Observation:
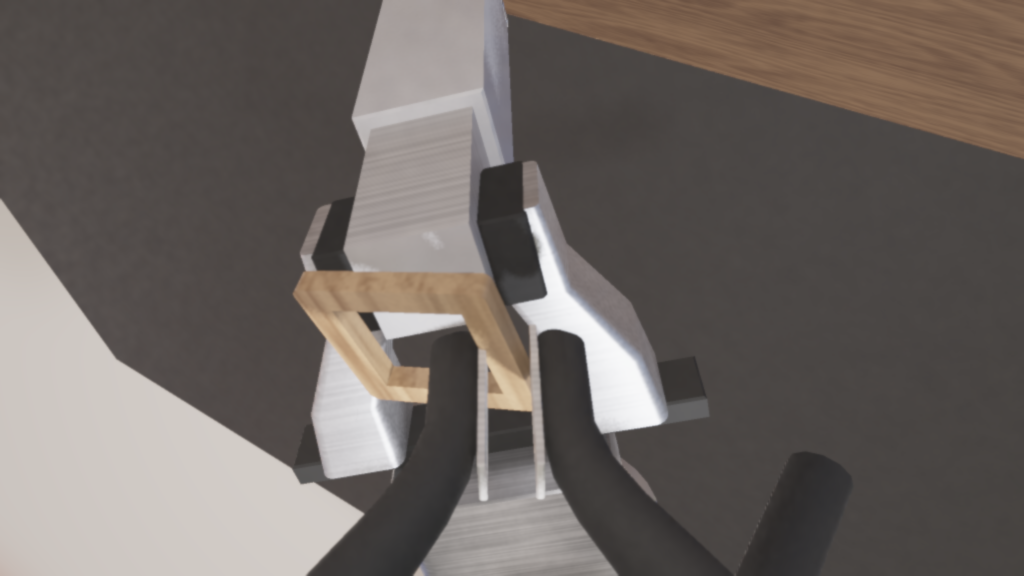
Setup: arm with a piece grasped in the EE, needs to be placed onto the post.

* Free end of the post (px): (425,285)
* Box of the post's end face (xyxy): [343, 223, 500, 339]
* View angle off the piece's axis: 60 degrees
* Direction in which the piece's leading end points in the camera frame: [0.23, -0.79, 0.57]
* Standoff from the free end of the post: 9 mm
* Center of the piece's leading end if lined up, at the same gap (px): (421,319)
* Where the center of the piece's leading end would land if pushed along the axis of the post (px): (430,297)
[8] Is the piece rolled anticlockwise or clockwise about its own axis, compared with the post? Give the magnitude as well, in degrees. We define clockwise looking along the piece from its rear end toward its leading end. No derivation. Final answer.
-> 1 degree anticlockwise
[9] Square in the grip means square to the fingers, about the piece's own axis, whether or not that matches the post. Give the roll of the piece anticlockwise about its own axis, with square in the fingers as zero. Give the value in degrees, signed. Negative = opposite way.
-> 16
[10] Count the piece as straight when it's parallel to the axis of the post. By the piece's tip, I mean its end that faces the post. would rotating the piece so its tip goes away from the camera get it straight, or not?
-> yes
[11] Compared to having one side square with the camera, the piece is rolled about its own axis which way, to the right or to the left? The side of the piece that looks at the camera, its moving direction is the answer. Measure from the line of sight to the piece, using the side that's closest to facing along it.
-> Left
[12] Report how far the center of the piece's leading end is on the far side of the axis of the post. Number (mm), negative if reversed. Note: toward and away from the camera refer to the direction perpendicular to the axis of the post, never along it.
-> 3
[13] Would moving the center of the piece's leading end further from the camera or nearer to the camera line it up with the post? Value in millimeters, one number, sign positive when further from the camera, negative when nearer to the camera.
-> -3
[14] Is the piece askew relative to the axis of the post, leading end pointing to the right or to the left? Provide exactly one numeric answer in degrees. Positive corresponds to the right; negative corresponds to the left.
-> 13
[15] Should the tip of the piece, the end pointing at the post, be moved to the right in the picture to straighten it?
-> No
